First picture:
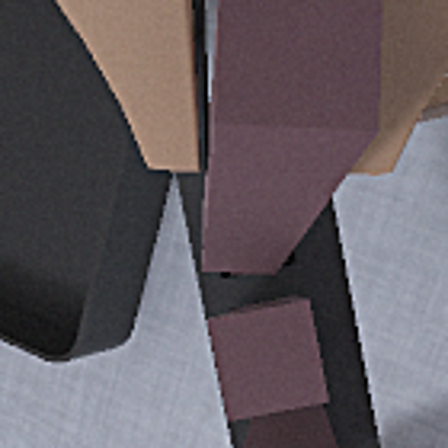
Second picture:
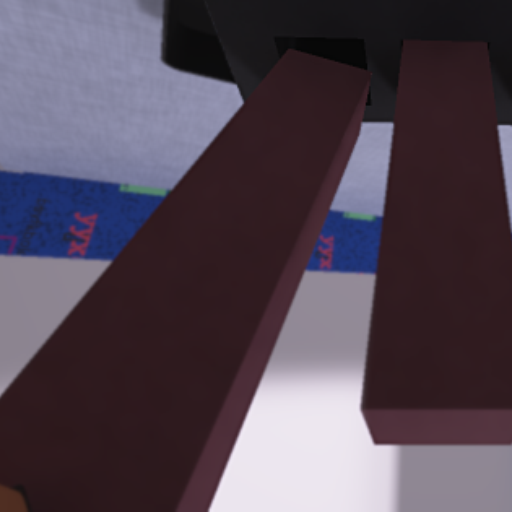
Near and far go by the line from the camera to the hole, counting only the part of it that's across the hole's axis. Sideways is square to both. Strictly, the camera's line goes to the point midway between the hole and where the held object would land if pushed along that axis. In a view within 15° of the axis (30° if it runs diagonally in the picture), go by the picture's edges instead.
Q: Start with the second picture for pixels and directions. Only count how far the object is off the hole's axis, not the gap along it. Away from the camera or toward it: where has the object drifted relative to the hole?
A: Away from it
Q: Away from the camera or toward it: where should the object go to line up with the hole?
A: Toward it
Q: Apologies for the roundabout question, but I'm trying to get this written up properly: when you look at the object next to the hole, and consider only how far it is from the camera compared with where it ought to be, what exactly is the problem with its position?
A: It's too far from the camera
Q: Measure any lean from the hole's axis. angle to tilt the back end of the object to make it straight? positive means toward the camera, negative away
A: -5°
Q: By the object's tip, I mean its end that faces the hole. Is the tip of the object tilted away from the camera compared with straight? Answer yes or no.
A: yes
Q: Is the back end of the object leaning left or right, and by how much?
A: Left, 8°
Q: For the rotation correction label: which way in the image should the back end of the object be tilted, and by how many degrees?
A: Right, 8°
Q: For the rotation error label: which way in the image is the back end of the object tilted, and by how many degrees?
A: Left, 8°
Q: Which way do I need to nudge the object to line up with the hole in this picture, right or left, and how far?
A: Left, 1.1 mm
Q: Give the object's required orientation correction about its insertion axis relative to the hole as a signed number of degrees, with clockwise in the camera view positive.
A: -13°
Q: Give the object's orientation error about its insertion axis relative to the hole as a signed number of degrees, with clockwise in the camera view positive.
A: 13°
